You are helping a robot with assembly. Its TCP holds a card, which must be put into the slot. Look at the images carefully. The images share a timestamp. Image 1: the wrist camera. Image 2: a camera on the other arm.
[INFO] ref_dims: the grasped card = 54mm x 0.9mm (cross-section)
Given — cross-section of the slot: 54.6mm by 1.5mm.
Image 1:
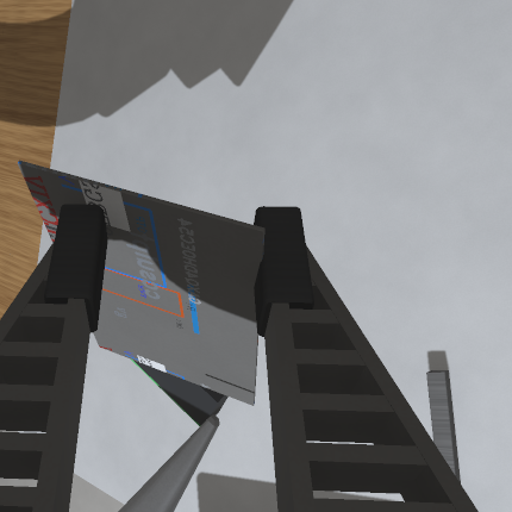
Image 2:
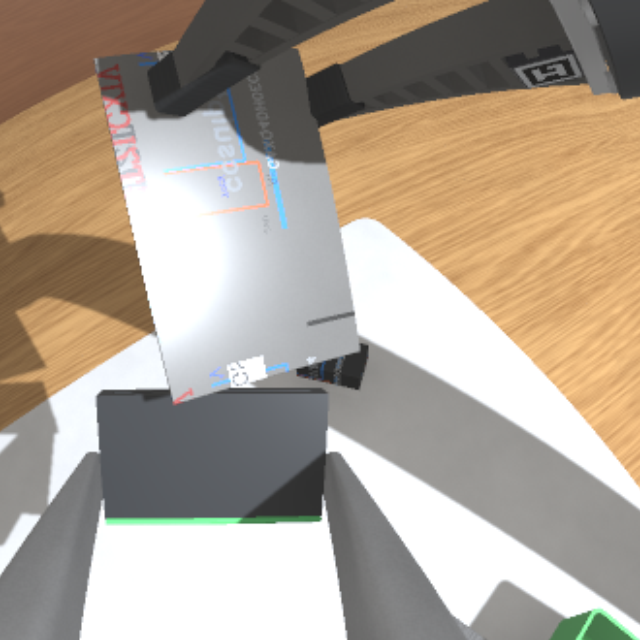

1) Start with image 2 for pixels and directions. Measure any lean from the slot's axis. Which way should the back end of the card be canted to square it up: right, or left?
It should be canted right.
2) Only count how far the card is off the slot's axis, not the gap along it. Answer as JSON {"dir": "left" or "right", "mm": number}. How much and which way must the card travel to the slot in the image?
{"dir": "left", "mm": 16.0}
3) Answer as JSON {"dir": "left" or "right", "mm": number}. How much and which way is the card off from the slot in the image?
{"dir": "right", "mm": 16.0}
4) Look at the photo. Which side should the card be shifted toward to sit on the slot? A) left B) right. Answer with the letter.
A
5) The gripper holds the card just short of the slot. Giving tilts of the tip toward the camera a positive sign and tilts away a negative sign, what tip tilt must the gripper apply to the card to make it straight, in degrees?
+4°
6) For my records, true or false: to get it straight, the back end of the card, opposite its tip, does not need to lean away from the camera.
False
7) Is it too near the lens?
Yes
